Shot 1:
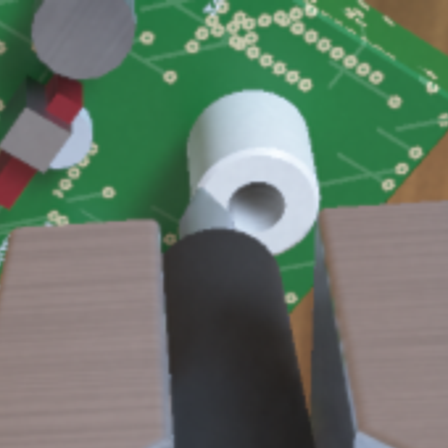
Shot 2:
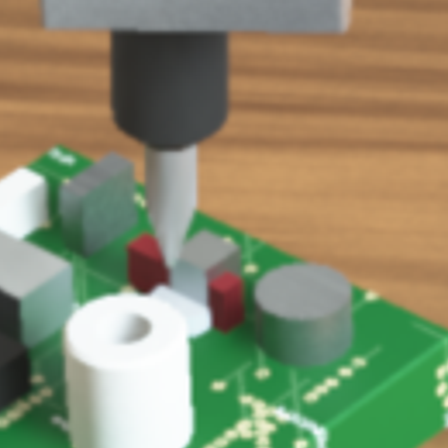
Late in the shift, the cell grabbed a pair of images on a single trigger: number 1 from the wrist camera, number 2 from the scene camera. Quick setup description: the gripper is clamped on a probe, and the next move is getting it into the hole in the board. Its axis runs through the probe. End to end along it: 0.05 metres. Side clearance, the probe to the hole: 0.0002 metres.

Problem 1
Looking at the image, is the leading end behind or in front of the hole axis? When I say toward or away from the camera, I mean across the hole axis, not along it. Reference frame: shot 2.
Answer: Behind

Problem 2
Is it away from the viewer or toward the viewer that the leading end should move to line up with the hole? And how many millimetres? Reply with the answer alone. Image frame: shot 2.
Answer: 4 mm toward

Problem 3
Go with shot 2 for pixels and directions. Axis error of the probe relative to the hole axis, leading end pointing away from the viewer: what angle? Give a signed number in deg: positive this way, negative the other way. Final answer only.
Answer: +1

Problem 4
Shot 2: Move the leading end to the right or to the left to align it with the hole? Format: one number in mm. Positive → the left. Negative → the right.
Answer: +4

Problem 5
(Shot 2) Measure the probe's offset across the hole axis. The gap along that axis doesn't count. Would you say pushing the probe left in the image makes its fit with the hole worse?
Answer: No
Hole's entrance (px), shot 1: (256, 207)
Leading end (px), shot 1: (200, 190)
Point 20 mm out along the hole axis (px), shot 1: (275, 350)
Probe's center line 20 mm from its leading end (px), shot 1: (220, 325)
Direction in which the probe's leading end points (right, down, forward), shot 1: [0.06, -0.62, 0.78]
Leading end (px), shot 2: (170, 265)
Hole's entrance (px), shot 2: (124, 328)
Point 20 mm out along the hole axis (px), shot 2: (111, 115)
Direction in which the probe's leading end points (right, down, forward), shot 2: [0.01, 0.86, 0.52]
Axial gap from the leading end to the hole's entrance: 3 mm
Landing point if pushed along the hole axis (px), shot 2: (172, 296)
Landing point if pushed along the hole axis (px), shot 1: (198, 171)

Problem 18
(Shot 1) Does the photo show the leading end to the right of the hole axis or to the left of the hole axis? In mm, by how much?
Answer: 4 mm left

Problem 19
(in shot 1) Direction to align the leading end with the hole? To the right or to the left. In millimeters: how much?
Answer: 4 mm right

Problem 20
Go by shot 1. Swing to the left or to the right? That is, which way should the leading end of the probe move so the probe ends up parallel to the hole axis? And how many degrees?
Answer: 1° right

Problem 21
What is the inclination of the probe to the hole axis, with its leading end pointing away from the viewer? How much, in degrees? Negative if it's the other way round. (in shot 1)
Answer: +2

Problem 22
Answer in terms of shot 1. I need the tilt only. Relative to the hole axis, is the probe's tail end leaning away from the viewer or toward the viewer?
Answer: Toward
